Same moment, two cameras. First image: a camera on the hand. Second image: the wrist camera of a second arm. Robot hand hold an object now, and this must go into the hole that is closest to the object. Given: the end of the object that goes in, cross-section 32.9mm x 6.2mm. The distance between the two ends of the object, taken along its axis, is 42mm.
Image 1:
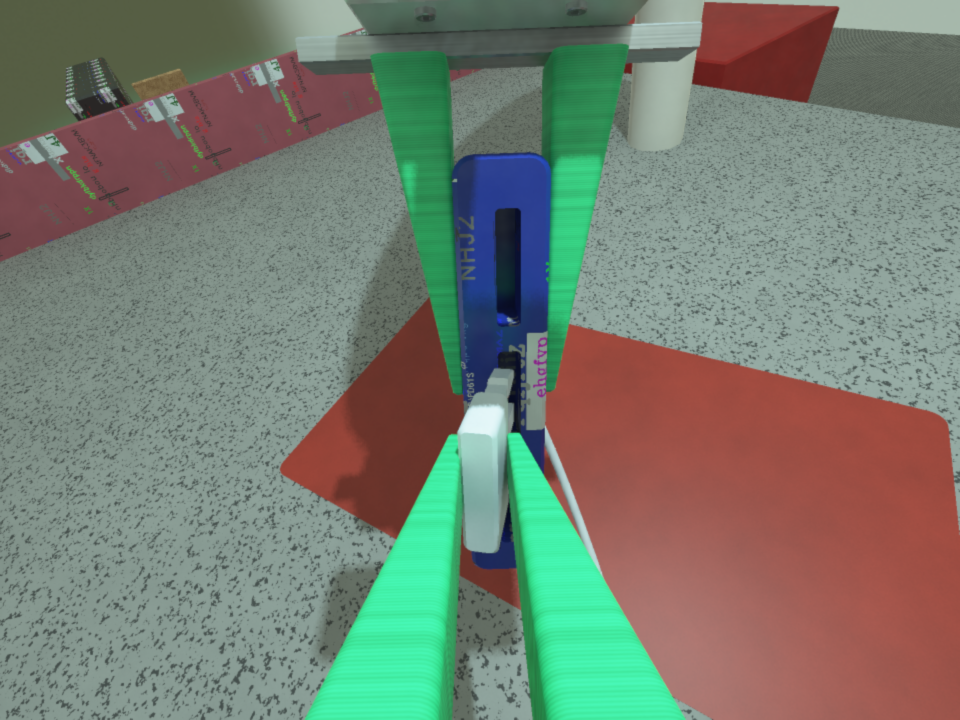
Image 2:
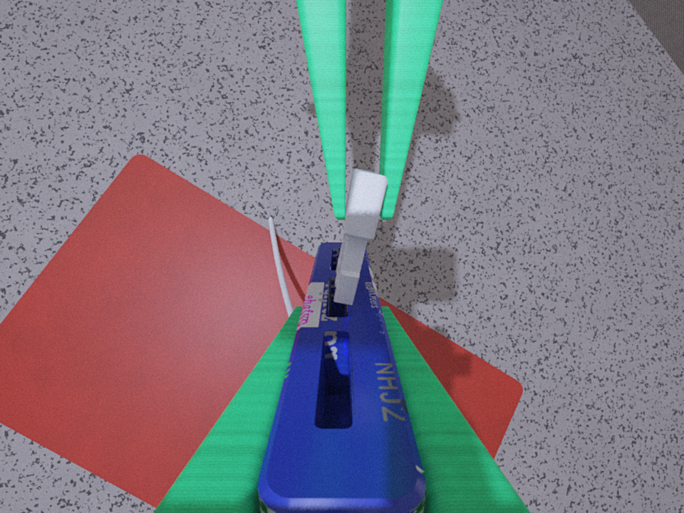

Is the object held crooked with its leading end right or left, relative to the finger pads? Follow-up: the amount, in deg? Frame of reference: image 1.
Right, 12 degrees
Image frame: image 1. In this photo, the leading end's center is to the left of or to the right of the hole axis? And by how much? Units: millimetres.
Left, 2.3 mm
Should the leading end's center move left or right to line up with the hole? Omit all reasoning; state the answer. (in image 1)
Right
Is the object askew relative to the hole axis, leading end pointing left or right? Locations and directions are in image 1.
Right
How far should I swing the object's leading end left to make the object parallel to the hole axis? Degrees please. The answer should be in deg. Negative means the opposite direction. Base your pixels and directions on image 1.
+12
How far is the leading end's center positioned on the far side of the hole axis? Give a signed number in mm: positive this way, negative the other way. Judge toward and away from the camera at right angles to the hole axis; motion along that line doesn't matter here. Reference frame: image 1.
+2.4
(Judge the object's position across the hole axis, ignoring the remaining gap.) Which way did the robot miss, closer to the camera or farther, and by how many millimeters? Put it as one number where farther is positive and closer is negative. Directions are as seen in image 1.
+2.4 mm
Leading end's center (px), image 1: [504, 411]
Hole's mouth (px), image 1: [509, 400]
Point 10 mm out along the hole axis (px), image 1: [512, 415]
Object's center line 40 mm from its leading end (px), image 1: [479, 492]
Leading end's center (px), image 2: [343, 286]
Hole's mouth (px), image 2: [337, 294]
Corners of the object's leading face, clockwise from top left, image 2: [335, 271], [350, 274], [352, 305], [333, 301]
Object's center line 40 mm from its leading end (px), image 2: [367, 176]
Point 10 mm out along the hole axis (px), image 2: [337, 268]
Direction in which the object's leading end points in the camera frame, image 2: [-0.20, 0.94, 0.28]
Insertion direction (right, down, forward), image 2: [0.00, 0.95, 0.31]
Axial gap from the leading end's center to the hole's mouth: 2.2 mm
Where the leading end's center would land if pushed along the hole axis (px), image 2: [343, 291]
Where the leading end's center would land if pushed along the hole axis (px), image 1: [503, 407]
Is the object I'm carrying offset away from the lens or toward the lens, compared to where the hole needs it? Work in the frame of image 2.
It's offset away from the lens.
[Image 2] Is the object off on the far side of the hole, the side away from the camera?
Yes
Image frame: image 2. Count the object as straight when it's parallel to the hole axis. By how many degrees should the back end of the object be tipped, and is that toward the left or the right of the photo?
12°, toward the left.
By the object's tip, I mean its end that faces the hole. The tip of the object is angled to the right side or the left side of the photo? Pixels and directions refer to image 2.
It is angled to the left side.
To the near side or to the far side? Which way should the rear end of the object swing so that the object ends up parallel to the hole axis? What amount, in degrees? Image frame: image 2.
Near side, 1 degree
